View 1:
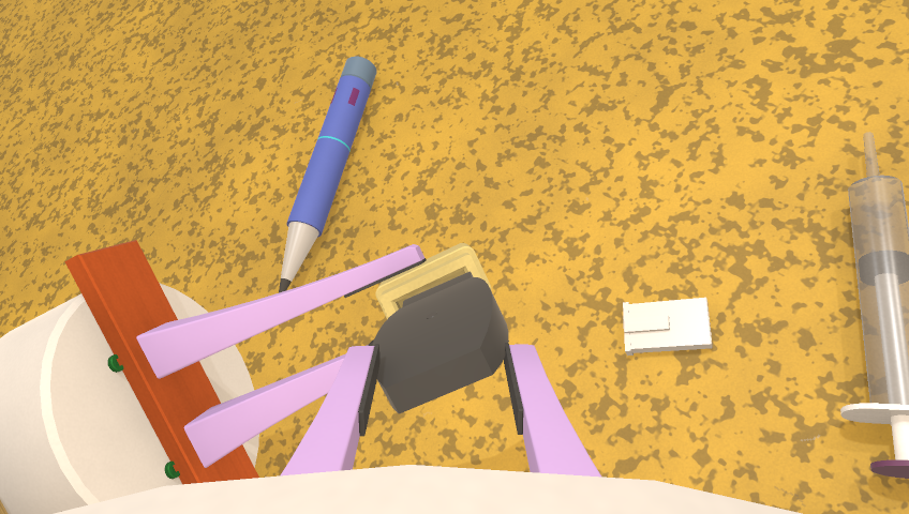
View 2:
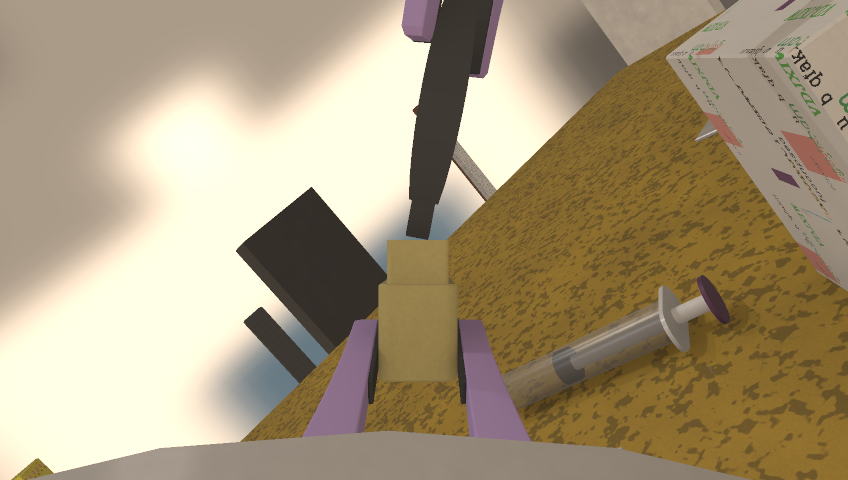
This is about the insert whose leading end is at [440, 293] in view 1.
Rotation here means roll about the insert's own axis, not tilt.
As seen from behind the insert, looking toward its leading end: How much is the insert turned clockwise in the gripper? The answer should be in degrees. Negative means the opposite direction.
-24

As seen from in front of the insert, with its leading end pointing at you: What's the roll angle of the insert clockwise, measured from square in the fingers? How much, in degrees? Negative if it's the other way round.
24

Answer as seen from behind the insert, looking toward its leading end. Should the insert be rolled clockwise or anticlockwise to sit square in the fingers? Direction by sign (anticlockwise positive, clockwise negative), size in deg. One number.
-24
